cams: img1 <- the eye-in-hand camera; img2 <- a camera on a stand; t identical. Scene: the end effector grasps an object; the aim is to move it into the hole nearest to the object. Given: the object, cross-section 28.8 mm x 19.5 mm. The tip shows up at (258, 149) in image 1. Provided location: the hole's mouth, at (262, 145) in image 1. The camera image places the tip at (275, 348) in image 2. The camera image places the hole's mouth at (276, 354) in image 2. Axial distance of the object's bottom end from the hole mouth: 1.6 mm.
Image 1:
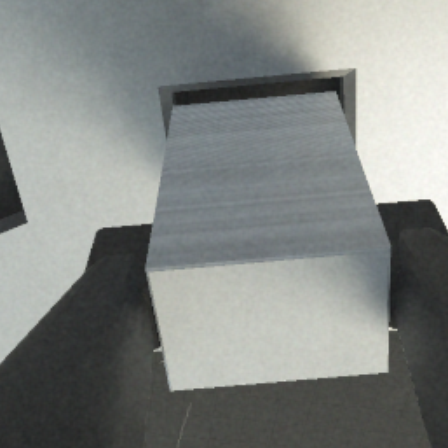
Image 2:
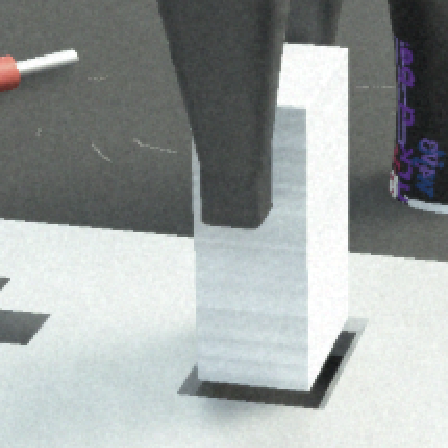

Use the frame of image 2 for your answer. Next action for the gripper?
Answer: It's lined up and straight, so slide it straight in.
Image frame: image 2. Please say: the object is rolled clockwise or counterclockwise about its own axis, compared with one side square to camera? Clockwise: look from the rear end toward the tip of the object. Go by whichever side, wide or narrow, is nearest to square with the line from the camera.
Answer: clockwise
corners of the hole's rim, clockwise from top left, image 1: (170, 96), (345, 80), (346, 189), (187, 204)
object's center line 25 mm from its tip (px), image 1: (264, 217)
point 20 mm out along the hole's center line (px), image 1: (268, 196)
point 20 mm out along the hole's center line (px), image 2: (275, 251)
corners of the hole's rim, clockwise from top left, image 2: (241, 310), (357, 322), (315, 403), (191, 389)
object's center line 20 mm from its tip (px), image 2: (273, 244)
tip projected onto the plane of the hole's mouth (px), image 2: (275, 356)
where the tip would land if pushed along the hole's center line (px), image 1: (258, 145)
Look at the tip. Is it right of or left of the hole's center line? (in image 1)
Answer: left
